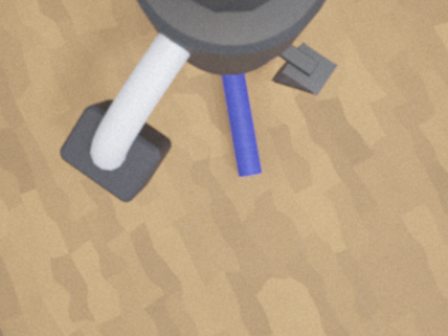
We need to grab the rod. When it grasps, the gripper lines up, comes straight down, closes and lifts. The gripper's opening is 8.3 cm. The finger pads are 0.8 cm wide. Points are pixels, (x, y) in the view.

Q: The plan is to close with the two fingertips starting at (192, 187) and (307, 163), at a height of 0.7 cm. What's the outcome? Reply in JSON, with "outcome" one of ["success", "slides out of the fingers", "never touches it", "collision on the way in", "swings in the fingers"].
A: {"outcome": "success"}
